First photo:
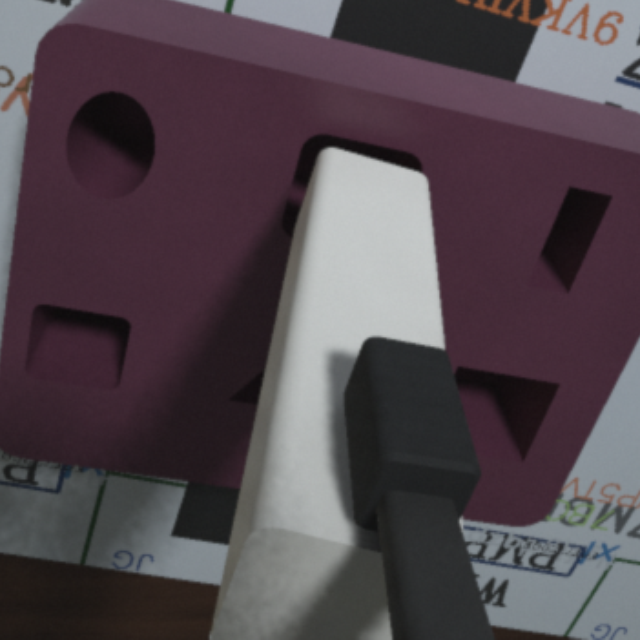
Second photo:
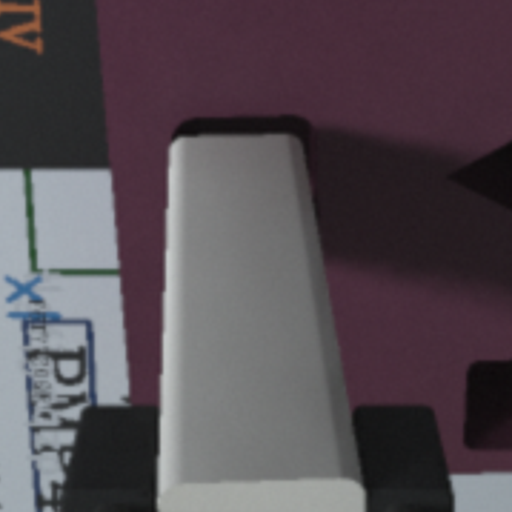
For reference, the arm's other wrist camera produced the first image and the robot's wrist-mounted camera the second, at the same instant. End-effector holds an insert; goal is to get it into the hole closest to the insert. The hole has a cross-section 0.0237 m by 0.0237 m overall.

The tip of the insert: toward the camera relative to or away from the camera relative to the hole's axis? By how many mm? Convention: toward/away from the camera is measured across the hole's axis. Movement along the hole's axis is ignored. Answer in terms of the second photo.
toward, 1 mm
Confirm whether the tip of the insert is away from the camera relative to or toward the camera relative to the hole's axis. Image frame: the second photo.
toward
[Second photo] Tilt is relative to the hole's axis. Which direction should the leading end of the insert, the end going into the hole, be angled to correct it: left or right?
right
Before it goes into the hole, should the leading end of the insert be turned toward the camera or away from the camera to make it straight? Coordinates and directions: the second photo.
away
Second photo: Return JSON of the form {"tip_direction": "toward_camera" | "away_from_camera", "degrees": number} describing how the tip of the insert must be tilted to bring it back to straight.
{"tip_direction": "away_from_camera", "degrees": 5}
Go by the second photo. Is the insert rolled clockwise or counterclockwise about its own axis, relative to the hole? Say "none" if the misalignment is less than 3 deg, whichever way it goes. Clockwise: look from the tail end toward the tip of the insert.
none
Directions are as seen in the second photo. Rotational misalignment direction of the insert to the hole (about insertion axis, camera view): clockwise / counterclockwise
clockwise
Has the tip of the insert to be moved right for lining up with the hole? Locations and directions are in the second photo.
yes
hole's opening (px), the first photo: [351, 196]
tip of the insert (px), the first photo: [360, 207]
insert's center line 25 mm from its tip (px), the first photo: [354, 294]
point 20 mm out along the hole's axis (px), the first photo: [358, 258]
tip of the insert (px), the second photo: [236, 193]
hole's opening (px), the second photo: [246, 182]
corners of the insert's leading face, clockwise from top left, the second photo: [169, 137], [303, 134], [300, 245], [173, 249]
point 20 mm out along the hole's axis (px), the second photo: [245, 241]
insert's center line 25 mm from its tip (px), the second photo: [243, 286]
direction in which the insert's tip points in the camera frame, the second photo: [-0.05, -0.46, 0.89]
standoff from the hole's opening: 6 mm
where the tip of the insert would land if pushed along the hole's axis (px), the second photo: [237, 177]
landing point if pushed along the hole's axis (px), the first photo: [358, 191]
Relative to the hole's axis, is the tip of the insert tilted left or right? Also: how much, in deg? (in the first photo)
right, 6 deg
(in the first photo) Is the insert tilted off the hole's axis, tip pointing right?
yes
